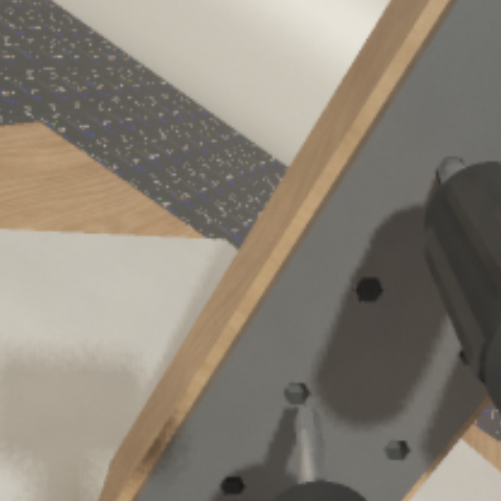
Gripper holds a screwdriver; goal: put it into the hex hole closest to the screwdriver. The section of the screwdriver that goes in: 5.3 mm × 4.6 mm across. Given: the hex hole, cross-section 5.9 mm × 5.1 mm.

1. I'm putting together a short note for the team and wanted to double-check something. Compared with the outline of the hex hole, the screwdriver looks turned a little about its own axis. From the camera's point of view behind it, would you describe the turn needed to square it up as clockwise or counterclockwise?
Clockwise
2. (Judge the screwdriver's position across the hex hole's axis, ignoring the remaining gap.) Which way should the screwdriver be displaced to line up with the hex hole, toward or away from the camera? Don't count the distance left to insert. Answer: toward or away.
away
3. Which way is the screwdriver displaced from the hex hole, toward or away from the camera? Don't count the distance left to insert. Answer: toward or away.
toward
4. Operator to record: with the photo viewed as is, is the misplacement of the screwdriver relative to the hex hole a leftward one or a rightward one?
Rightward
